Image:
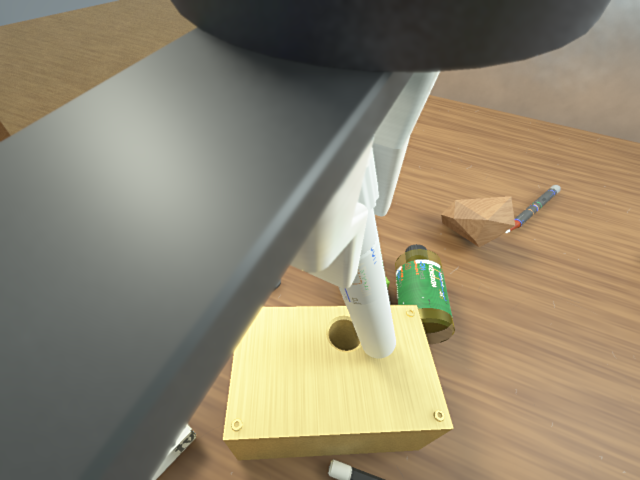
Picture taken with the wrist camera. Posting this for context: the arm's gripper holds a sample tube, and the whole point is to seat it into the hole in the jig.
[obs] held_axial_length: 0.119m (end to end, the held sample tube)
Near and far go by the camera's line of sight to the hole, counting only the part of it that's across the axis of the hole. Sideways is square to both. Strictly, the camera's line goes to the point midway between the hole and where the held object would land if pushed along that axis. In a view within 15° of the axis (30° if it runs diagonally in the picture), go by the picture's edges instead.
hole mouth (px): [345, 333]
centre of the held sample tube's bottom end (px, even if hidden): [378, 341]
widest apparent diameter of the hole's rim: 34 px
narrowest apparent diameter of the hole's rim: 31 px
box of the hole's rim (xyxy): [328, 318, 362, 349]
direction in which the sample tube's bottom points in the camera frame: [0.25, 0.63, 0.74]
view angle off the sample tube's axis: 22 degrees
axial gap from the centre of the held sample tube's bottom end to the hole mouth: 7 mm
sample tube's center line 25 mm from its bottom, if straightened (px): [389, 318]
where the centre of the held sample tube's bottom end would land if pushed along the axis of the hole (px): [375, 347]
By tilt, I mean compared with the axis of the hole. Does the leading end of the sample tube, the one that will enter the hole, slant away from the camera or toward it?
away
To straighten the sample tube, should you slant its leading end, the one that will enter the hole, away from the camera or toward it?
toward
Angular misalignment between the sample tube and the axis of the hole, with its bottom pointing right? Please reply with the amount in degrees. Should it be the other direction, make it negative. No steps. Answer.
16
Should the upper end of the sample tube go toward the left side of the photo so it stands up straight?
No
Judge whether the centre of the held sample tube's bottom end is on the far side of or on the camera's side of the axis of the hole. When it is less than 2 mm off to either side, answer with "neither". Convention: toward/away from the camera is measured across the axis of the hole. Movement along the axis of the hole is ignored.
neither
